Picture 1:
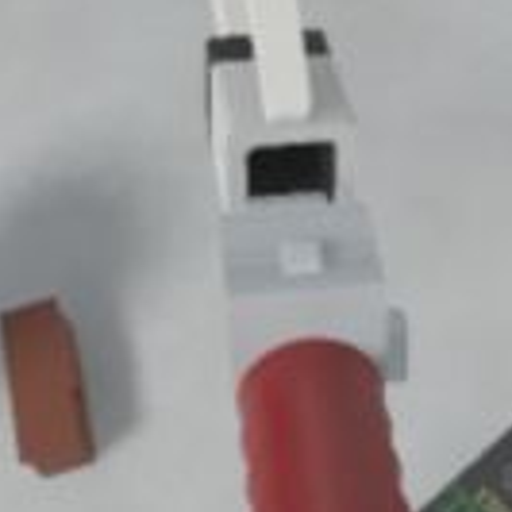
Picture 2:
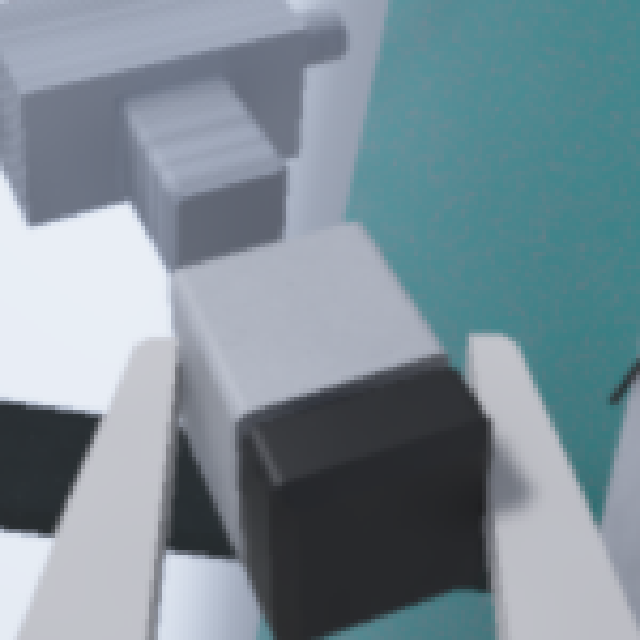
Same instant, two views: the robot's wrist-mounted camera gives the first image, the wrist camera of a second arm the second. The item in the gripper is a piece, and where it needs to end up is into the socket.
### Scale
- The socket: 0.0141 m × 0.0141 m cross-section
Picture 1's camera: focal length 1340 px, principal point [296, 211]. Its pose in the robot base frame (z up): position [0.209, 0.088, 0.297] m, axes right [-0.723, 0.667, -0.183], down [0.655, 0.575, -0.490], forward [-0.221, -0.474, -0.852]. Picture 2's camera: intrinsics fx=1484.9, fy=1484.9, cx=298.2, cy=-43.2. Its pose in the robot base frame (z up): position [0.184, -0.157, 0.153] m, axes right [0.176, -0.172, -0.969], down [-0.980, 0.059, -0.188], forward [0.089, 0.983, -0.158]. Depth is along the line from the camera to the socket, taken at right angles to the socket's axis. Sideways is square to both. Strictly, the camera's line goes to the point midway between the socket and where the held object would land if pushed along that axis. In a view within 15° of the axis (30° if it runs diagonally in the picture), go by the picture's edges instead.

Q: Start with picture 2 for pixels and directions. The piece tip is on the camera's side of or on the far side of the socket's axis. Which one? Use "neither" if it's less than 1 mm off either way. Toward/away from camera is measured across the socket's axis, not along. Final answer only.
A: camera's side
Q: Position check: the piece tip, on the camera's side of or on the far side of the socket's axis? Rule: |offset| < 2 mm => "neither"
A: camera's side
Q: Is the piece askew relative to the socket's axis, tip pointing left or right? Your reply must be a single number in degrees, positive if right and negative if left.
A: 2.4
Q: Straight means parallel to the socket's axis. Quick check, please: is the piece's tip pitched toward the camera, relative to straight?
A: No
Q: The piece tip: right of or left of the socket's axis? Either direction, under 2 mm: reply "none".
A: none
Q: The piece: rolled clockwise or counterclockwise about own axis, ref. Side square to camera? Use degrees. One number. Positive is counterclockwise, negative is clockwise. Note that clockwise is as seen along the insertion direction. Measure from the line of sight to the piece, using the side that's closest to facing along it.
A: 24.4
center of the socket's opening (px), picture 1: [291, 179]
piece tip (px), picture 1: [285, 230]
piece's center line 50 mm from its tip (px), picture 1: [324, 484]
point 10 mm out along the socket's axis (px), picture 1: [302, 221]
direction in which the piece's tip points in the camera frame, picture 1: [-0.10, -0.58, 0.81]
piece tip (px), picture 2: [232, 228]
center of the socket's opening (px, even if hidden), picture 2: [270, 323]
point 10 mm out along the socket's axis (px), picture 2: [236, 259]
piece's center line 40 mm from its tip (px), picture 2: [103, 20]
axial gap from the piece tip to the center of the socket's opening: 12 mm
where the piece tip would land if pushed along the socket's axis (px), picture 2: [271, 301]
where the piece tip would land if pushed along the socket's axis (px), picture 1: [272, 182]
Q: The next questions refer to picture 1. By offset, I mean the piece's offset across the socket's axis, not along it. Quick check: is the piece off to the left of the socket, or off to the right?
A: It's off to the left.
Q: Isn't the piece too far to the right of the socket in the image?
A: No
